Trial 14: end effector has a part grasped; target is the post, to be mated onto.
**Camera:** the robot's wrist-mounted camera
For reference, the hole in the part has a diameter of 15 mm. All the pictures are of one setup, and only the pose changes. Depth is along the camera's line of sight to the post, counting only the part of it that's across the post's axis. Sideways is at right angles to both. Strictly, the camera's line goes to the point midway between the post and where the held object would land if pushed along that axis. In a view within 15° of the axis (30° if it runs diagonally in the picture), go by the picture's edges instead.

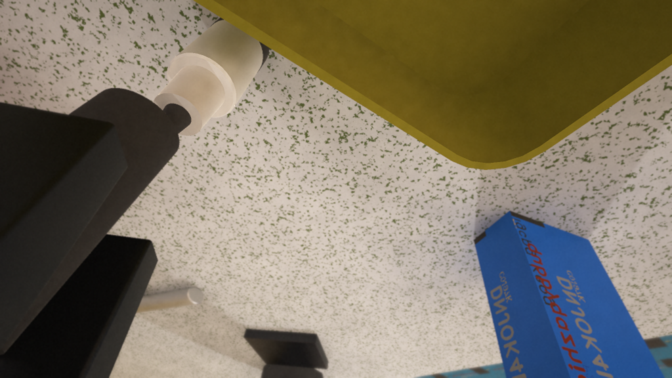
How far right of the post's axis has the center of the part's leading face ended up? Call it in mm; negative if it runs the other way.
-4.3
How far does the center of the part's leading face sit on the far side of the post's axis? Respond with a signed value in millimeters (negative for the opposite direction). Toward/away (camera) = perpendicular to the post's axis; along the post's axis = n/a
0.0

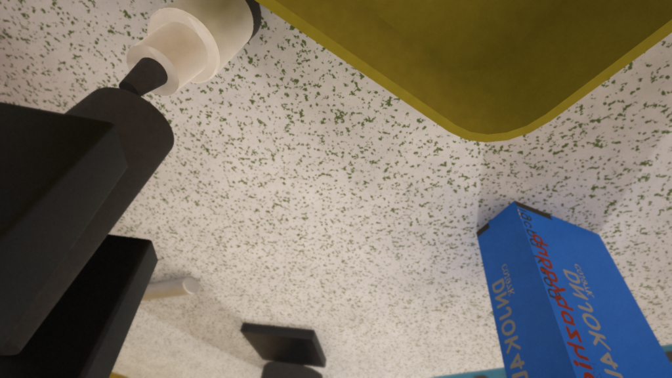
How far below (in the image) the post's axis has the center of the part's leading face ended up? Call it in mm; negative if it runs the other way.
5.3
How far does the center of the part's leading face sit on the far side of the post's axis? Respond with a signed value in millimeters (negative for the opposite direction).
3.8

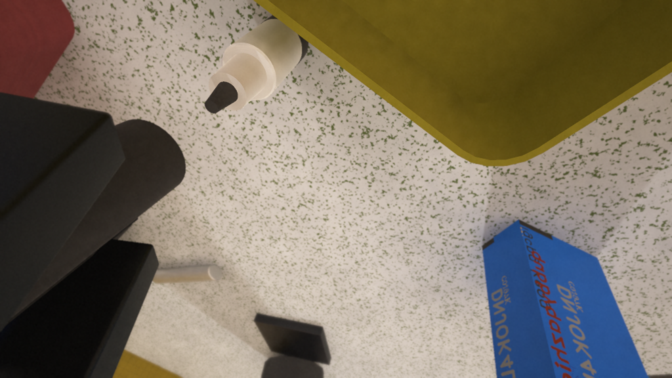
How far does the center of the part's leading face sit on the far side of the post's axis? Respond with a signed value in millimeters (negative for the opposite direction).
4.1
